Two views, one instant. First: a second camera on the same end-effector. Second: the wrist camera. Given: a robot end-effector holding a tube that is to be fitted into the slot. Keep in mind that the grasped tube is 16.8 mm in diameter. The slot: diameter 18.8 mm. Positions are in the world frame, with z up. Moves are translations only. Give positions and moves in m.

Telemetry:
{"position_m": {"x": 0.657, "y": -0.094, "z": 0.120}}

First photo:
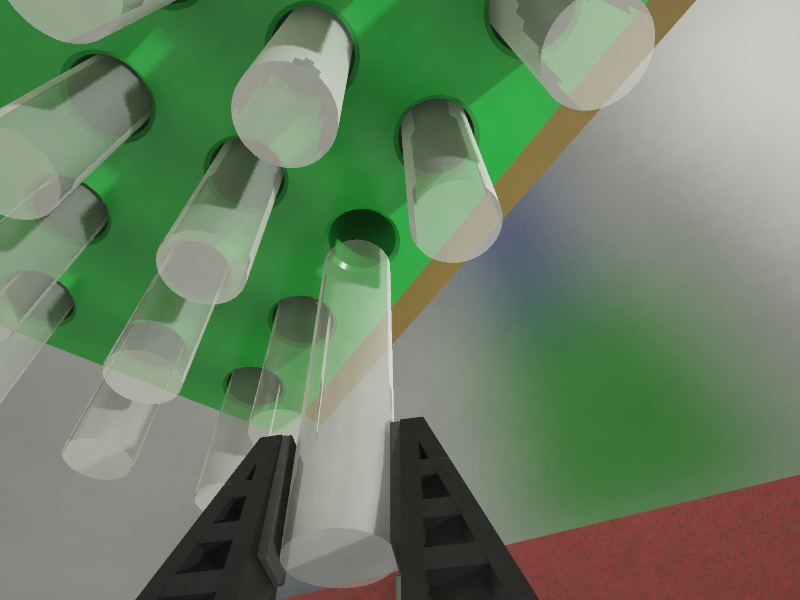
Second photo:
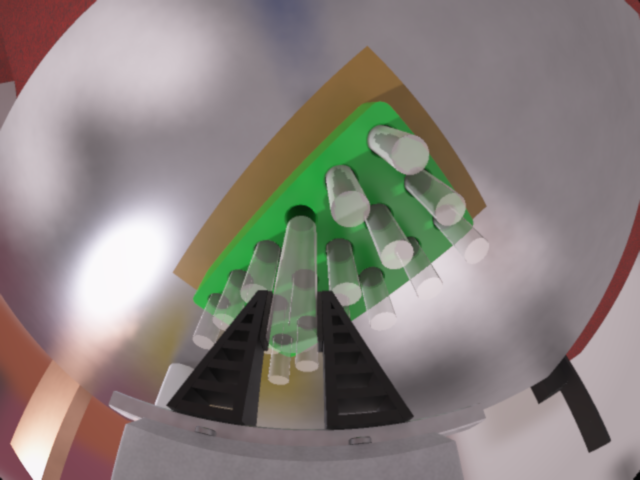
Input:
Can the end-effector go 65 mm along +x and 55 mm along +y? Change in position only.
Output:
{"x": 0.065, "y": 0.055, "z": 0.000}
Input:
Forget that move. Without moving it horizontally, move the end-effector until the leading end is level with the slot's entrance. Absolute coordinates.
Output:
{"x": 0.657, "y": -0.094, "z": 0.108}
